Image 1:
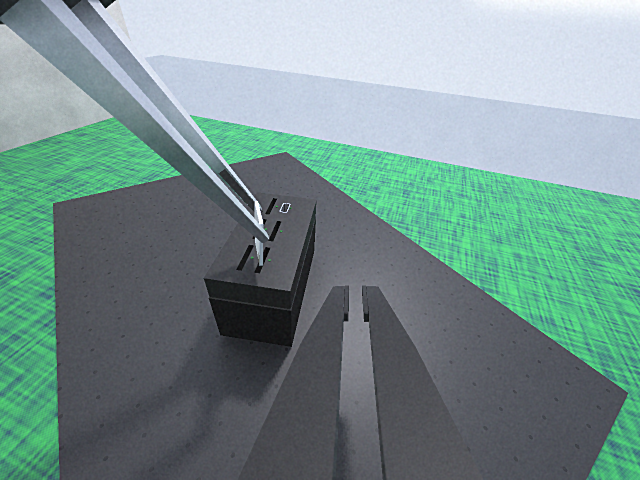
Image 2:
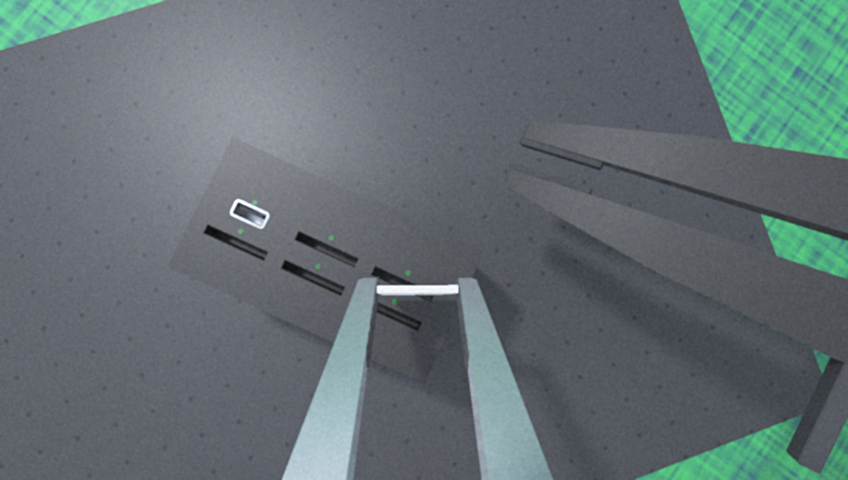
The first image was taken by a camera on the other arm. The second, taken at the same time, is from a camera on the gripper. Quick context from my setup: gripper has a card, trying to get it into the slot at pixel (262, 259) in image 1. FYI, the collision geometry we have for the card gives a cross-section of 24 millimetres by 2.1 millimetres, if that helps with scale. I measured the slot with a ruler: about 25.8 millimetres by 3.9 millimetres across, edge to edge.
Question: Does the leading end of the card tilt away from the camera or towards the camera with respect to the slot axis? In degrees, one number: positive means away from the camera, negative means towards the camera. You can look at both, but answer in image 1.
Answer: -1

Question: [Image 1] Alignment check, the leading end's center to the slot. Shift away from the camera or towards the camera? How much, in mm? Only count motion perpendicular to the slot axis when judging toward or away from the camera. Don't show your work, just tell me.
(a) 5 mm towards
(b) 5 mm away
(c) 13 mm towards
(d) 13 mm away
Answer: b

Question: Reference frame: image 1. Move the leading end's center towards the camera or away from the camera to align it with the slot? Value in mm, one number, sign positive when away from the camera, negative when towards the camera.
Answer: 5

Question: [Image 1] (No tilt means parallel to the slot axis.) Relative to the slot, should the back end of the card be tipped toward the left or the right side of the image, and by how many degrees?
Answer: Toward the left side, 5 degrees

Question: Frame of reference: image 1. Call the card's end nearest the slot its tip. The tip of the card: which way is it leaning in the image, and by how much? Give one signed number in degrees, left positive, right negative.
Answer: 5°

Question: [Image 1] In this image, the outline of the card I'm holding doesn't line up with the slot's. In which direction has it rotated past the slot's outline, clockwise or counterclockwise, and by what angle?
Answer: Counterclockwise, 25°.
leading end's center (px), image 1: (258, 253)
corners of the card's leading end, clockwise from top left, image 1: (254, 241), (258, 241), (262, 265), (259, 266)
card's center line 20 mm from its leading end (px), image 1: (258, 228)
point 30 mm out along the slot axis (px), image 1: (259, 224)
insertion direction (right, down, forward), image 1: [-0.05, 0.76, 0.64]
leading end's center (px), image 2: (415, 291)
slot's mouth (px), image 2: (403, 284)
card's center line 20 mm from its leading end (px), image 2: (416, 290)
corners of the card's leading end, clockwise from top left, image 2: (382, 289), (447, 288), (447, 294), (382, 294)
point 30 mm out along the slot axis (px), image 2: (403, 288)
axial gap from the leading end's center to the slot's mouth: 10 mm
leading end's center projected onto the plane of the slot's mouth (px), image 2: (414, 290)
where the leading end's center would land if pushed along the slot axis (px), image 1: (260, 264)

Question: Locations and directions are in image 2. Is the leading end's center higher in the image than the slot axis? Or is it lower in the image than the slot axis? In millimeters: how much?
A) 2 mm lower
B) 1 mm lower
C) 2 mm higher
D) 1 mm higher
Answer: A

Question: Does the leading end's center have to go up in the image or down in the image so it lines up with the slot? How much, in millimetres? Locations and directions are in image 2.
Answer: up, 2 mm

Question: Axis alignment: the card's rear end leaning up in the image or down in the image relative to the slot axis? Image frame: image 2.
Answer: up

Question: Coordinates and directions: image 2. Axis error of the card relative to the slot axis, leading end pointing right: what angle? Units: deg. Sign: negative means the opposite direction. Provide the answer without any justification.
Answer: 0
